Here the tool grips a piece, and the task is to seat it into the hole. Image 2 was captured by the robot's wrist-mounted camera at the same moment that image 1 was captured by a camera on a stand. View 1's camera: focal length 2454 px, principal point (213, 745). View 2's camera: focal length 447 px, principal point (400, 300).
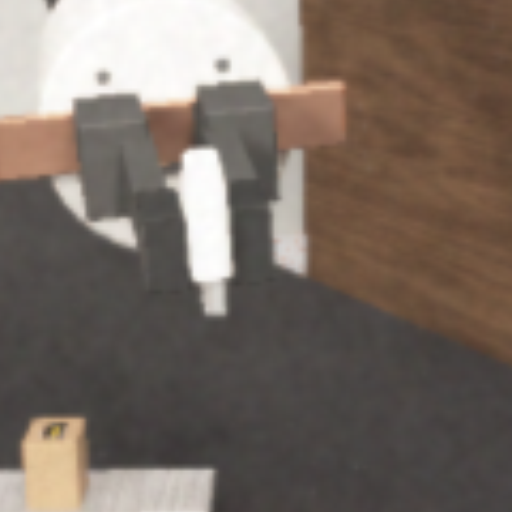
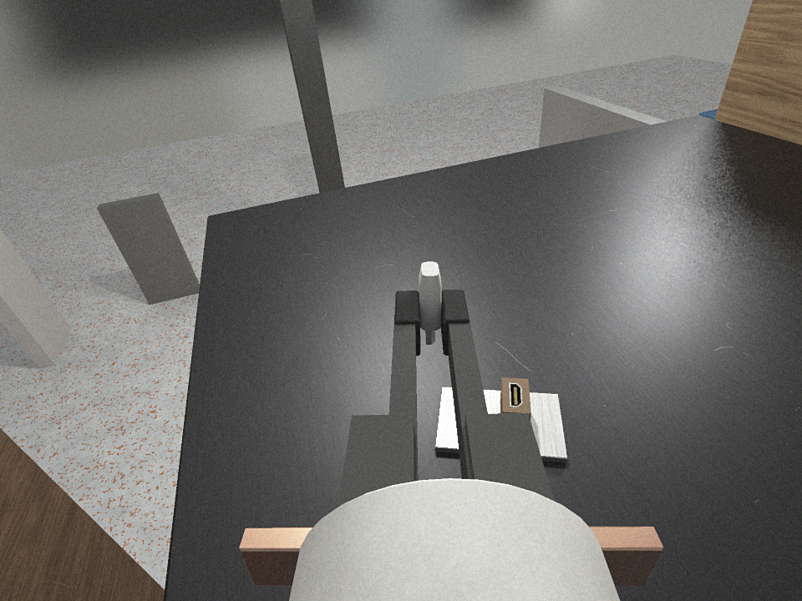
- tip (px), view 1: (213, 305)
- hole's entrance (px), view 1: (54, 430)
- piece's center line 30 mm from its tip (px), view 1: (203, 186)
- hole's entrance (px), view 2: (515, 394)
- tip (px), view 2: (430, 336)
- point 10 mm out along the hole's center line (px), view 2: (517, 381)
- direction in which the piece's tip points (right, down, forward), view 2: [0.04, 0.85, 0.53]
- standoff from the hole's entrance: 33 mm
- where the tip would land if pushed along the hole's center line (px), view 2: (433, 381)
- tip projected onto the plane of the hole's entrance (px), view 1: (217, 433)
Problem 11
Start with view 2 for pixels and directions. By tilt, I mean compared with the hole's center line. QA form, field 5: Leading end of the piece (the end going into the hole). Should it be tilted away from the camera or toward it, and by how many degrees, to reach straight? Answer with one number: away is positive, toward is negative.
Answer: 5.5°
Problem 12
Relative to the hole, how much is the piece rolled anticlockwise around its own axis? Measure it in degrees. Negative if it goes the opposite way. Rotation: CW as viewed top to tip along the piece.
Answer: +8.5
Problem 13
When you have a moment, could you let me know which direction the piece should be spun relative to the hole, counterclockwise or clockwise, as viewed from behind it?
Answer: Clockwise
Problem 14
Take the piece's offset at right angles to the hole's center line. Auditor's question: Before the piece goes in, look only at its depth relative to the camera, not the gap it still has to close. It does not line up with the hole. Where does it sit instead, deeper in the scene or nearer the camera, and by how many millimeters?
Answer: Deeper in the scene, 7 mm
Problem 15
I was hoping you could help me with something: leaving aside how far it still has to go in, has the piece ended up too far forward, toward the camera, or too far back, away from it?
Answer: back
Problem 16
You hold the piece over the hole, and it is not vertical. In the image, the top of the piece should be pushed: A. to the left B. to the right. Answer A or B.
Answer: A
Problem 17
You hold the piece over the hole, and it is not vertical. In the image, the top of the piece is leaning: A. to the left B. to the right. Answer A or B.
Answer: B
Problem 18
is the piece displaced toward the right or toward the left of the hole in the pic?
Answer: toward the left
